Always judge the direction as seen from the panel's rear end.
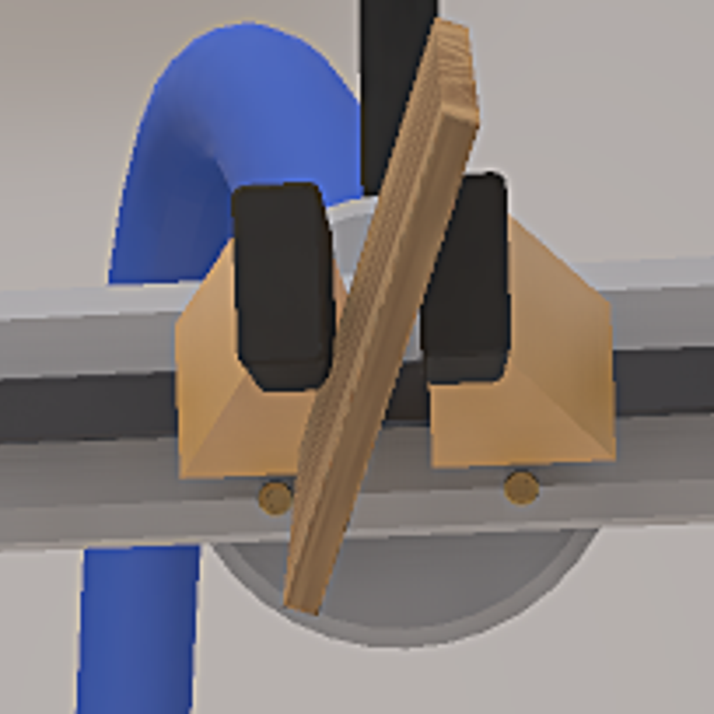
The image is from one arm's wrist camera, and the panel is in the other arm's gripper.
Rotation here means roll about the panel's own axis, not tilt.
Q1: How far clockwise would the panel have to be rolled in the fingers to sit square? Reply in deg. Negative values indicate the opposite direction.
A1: 19.9
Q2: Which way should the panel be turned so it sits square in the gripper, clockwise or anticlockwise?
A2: Clockwise
